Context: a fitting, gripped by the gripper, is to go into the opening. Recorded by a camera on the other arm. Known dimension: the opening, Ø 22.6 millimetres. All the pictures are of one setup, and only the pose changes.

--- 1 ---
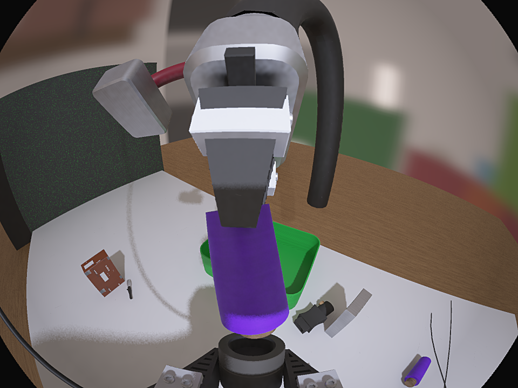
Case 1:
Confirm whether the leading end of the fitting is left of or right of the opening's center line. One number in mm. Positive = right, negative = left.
+2.5
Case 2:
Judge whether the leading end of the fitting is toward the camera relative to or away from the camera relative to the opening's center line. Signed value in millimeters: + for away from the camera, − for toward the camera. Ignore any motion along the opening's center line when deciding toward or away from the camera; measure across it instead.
+2.0
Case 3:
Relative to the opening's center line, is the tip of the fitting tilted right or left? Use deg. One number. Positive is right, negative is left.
+9.5
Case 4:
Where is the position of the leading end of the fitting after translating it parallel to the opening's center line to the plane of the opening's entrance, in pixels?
[256, 342]

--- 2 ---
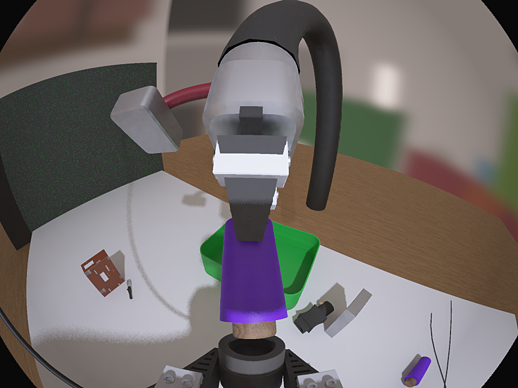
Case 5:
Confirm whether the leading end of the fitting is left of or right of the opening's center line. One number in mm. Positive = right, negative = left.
+1.4
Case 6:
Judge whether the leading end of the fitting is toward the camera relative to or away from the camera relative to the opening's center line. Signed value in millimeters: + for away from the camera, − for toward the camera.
-2.3
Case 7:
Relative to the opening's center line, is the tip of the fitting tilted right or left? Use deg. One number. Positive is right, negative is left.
+4.8
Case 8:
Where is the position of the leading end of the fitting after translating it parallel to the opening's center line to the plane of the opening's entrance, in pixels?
[254, 346]

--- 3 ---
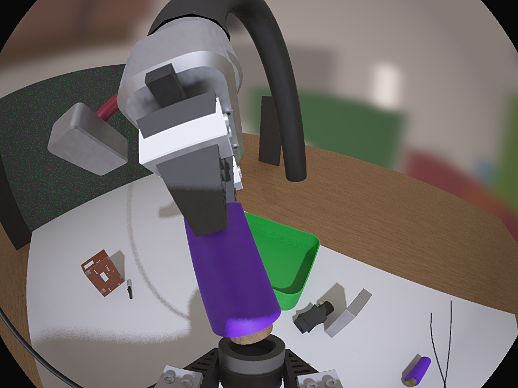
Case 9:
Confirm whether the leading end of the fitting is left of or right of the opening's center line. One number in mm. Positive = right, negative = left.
-0.1
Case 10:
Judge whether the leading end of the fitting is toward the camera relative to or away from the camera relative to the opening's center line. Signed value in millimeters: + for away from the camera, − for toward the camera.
-4.9
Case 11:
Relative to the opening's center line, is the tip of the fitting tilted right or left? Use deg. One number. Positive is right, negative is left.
+18.6
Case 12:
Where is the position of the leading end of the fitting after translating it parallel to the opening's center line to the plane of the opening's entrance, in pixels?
[251, 348]

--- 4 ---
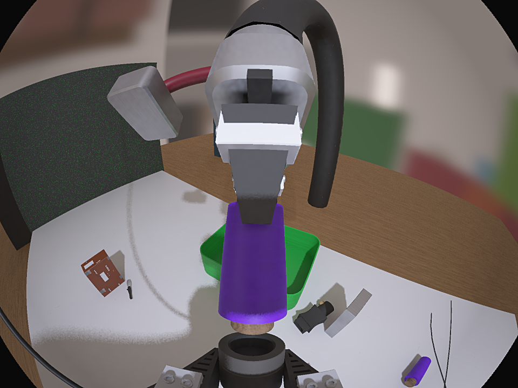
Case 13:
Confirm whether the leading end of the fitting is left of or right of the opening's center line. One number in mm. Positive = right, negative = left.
0.0
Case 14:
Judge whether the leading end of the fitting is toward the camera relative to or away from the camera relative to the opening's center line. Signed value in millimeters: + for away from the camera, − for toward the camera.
0.0
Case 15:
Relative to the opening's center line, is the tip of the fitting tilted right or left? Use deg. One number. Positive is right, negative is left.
0.0
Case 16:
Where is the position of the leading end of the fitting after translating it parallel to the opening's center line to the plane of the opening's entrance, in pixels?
[251, 344]

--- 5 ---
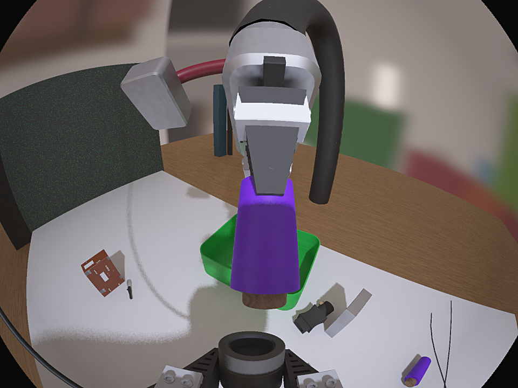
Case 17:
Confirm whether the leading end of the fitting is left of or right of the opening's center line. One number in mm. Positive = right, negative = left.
+5.7
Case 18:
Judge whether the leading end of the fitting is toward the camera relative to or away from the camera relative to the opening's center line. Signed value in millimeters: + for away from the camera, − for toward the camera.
-0.3
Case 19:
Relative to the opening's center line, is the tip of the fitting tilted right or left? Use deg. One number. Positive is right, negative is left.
0.0
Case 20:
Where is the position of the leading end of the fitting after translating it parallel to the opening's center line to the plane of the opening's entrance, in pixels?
[262, 344]

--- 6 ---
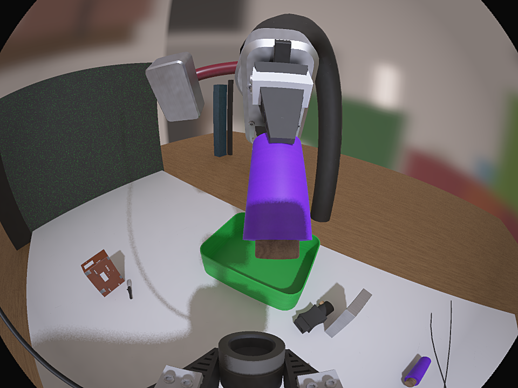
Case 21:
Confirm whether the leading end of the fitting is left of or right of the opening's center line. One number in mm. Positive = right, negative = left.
+11.2
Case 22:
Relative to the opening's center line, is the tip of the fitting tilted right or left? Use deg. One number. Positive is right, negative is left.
0.0
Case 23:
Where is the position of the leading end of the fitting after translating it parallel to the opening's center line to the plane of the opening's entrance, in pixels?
[273, 344]

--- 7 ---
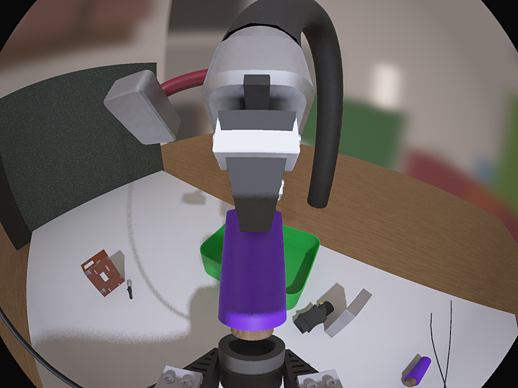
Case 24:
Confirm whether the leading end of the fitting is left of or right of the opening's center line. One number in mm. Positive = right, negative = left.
0.0
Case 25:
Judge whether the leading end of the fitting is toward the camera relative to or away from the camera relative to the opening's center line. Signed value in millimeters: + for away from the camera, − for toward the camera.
+0.2
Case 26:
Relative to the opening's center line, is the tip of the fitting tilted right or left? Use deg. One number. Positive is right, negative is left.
+0.5
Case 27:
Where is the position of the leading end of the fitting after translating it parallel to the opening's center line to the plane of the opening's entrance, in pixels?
[251, 343]
